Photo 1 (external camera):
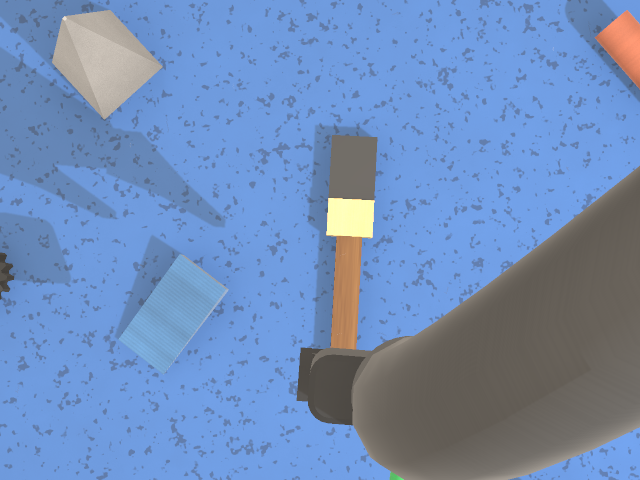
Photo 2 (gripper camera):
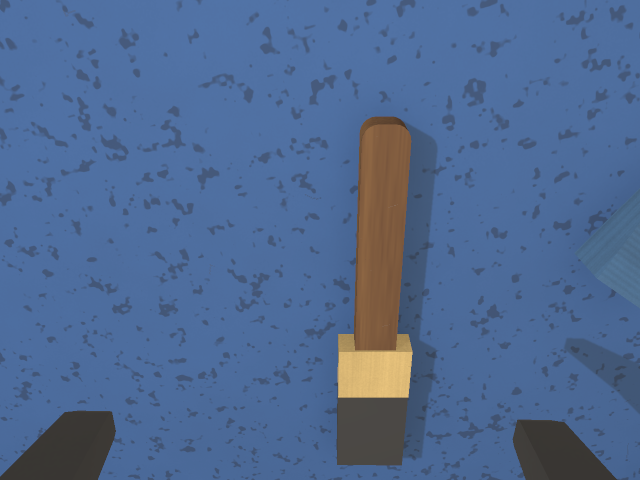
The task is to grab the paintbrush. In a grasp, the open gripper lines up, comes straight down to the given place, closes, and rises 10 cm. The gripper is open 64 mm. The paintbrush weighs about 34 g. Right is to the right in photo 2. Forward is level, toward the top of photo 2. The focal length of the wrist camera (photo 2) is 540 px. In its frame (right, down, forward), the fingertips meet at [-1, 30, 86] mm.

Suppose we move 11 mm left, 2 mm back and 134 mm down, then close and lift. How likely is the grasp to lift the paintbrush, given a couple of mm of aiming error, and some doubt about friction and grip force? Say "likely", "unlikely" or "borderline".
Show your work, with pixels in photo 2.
Open fingertips: [208, 165] and [374, 168]
Their height above the table: 5 mm
Way in: a finger hits the paintbrush at [376, 168].
Answer: unlikely
